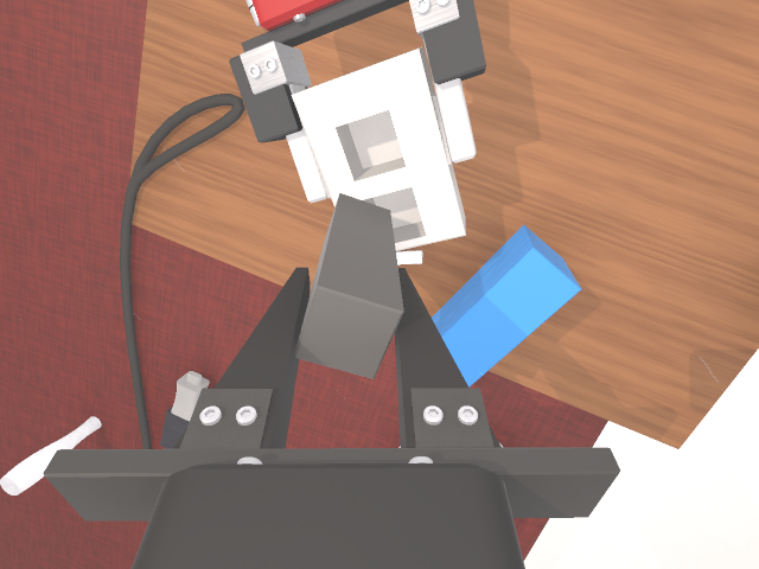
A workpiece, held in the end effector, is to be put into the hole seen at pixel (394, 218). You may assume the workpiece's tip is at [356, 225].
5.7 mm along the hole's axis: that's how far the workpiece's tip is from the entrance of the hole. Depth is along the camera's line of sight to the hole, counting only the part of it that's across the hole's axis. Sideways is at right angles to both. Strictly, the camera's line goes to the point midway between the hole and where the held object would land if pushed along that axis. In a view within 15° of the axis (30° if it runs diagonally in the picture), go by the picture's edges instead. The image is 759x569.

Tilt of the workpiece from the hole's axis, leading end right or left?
left
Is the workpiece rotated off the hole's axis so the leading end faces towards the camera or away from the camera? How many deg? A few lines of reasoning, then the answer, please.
Leading end at [356, 225]
50 mm back along its center line: [353, 269]
If it were straight, that would be at [329, 276]
The difference has a component of 14.7 px towards the camera
At about 2.25 px/mm, that's 14.7 / 2.25 = 6.5 mm
Its back end leans asin(6.5 / 50) = 7° that way, so its leading end points away from the camera
Final answer: away, 7°
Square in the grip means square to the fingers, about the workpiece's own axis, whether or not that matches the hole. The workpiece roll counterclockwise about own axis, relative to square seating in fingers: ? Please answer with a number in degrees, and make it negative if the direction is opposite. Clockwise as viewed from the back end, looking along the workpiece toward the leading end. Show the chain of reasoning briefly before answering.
Across its leading end, its midline runs from [333, 217] to [380, 232]
Square in the fingers, that would run from [332, 225] to [381, 225]
So it's rolled about 19° clockwise
Final answer: -19
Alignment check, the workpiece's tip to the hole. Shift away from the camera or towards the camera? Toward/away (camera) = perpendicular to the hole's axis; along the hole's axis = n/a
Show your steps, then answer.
Leading end at [356, 225], hole at [394, 218]
Gap along the axis ≈ 5.7 mm
Pushed straight in, it lands at [359, 220]
Its miss has a component of 16.5 px away from the camera
Scale that way ≈ 1.91 px/mm
Offset = 16.5 / 1.91 = 8.6 mm
Final answer: towards
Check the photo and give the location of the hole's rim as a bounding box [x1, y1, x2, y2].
[361, 186, 426, 247]
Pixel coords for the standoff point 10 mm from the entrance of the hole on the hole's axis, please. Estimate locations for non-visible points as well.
[391, 226]
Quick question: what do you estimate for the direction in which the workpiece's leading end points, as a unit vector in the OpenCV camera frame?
[-0.02, -0.45, 0.89]
